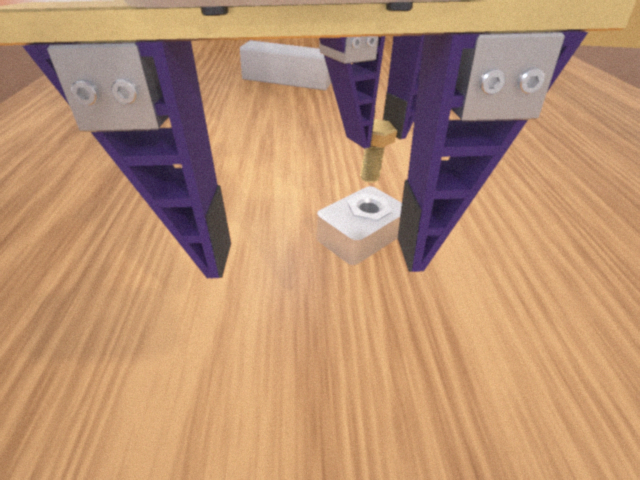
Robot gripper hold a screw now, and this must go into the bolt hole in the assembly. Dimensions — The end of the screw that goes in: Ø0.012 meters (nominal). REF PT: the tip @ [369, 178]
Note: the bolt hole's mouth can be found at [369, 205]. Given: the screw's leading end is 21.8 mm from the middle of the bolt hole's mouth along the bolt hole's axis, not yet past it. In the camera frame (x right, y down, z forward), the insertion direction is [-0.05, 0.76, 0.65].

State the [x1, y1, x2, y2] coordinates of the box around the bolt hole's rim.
[359, 199, 379, 211]

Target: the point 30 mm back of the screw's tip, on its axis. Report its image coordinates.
[377, 132]

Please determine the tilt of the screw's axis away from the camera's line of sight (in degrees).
60 degrees

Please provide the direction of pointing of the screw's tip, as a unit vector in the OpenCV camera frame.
[-0.05, 0.76, 0.65]

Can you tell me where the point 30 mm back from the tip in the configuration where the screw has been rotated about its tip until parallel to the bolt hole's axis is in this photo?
[377, 132]

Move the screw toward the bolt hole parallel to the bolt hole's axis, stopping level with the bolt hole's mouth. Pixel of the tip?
[365, 207]

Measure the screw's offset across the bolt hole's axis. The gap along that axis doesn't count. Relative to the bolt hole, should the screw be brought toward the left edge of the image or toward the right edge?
It should be brought toward the right edge.

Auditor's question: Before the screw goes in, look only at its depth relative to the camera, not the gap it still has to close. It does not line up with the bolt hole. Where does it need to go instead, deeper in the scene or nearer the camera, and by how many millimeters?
Deeper in the scene, 2.7 mm

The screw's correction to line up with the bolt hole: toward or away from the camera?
Away

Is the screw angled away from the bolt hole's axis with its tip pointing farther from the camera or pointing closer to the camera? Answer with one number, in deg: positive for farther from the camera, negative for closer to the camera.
0
